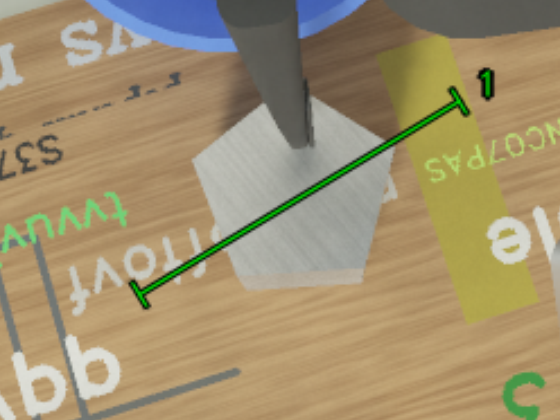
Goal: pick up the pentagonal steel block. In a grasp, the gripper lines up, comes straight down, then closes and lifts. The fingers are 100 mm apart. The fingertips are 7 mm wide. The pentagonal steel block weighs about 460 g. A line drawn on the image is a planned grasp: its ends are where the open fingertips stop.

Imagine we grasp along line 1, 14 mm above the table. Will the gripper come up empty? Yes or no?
No
